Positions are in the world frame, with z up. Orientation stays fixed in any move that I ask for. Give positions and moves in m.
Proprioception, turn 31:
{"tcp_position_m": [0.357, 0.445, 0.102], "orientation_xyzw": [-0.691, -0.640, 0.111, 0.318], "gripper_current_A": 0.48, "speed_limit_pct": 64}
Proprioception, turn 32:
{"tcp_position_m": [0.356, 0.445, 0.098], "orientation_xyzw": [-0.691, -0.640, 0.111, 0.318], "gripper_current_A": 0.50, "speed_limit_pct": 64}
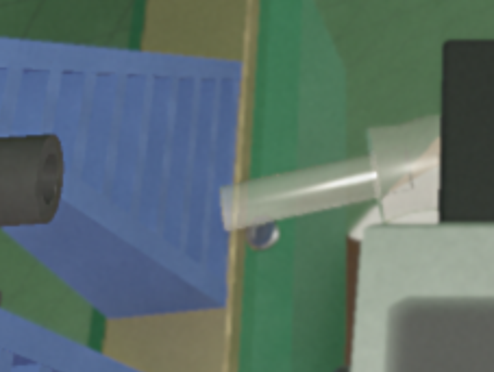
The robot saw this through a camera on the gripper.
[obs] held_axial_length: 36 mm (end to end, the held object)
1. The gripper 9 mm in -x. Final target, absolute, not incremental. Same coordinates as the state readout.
[0.347, 0.445, 0.098]

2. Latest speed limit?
64%

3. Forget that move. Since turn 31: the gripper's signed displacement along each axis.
[-0.001, 0.000, -0.004]
